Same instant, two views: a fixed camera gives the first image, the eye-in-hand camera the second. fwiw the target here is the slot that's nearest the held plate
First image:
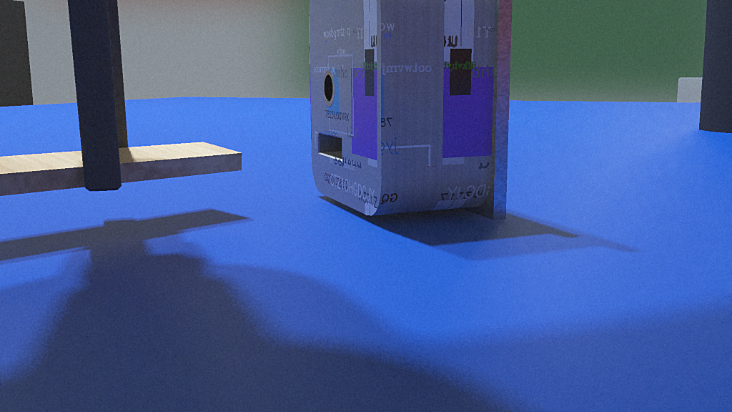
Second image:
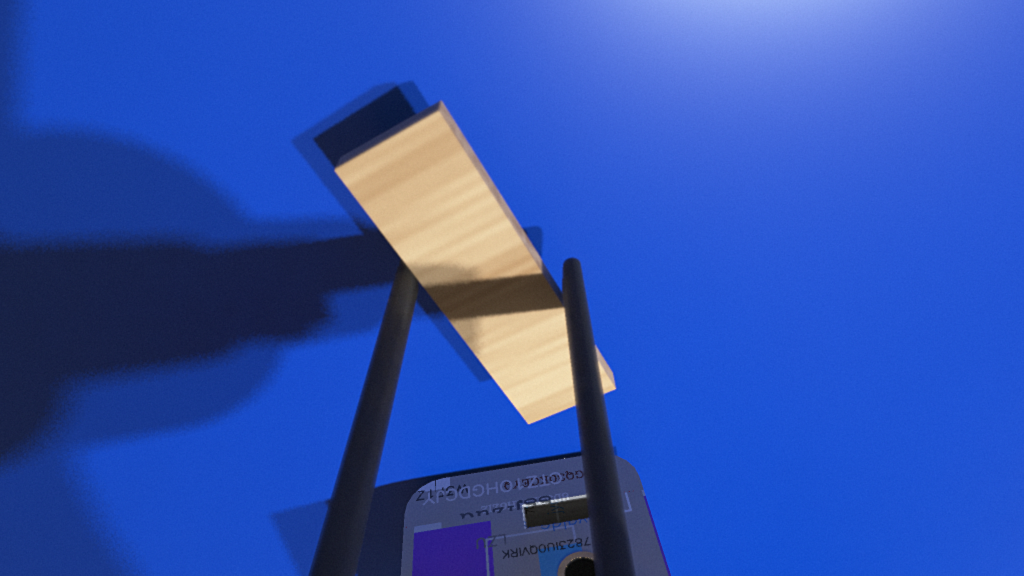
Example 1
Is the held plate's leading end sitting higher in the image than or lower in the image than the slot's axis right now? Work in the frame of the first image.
lower
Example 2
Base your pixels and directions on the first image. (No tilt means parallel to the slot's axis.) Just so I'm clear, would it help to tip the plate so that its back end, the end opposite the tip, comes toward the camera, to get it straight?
No
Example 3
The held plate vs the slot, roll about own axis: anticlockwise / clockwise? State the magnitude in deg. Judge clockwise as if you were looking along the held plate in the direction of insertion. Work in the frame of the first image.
clockwise, 5°
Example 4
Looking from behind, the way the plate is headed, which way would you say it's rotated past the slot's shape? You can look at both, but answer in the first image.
Clockwise.
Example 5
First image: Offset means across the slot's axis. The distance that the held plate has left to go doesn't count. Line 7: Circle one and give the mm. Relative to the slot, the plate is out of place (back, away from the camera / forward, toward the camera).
Back, away from the camera, 3.9 mm
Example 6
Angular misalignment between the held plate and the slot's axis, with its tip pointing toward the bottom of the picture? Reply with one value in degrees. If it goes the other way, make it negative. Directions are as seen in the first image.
-2
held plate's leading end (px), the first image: [222, 155]
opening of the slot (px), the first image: [329, 145]
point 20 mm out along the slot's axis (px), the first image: [271, 148]
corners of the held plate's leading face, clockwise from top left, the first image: [203, 141], [242, 152], [241, 170], [203, 158]
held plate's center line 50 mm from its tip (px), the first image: [66, 169]
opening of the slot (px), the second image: [570, 509]
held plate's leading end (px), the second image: [570, 399]
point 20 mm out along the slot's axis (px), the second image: [562, 454]
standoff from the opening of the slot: 35.4 mm
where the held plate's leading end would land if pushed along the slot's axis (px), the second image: [583, 500]
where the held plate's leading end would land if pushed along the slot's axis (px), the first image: [325, 150]
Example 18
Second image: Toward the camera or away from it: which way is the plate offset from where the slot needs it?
Away
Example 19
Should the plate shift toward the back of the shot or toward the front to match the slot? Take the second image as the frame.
Toward the front
